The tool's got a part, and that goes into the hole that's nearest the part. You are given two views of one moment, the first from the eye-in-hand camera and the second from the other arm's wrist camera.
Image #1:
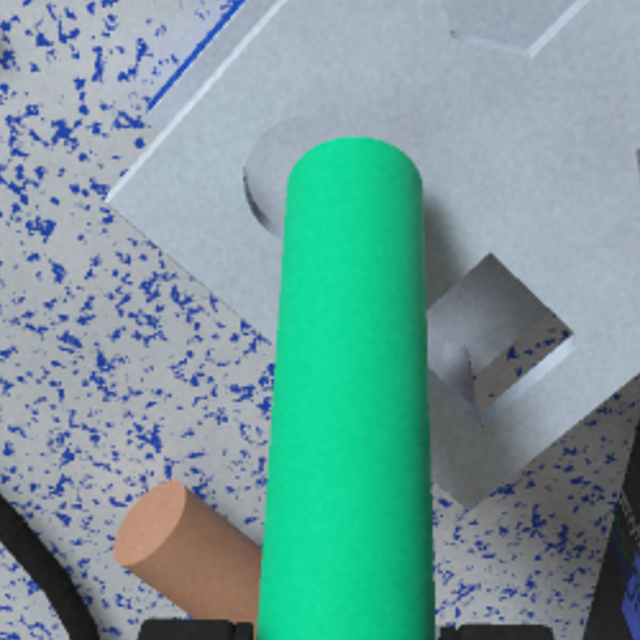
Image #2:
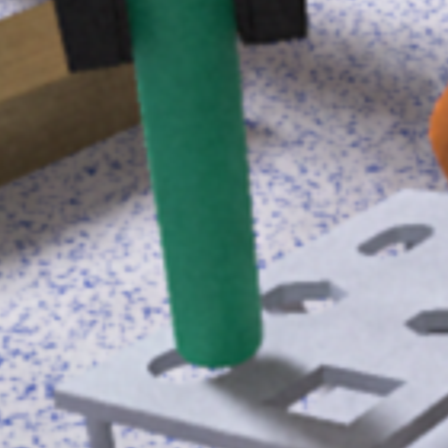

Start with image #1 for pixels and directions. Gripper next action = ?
Swing the part's tail end 21 degrees toward the viewer, pivoting on its leading end. Move the part 5.5 mm to the left and 0.5 mm away from the viewer. Then guide it straight in.
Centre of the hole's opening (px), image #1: [311, 182]
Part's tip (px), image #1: [354, 191]
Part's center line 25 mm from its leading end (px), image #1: [351, 339]
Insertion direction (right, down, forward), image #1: [0.04, -0.53, 0.84]
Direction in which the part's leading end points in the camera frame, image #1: [0.04, -0.81, 0.59]
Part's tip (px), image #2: [219, 337]
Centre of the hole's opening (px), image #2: [192, 362]
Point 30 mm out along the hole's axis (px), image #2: [172, 212]
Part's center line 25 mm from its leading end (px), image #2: [207, 237]
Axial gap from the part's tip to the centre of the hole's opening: 4.2 mm
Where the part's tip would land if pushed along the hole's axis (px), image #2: [221, 357]
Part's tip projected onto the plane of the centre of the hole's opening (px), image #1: [354, 180]

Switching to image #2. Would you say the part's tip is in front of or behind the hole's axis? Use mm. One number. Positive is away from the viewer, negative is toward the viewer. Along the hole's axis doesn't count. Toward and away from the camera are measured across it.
+0.4
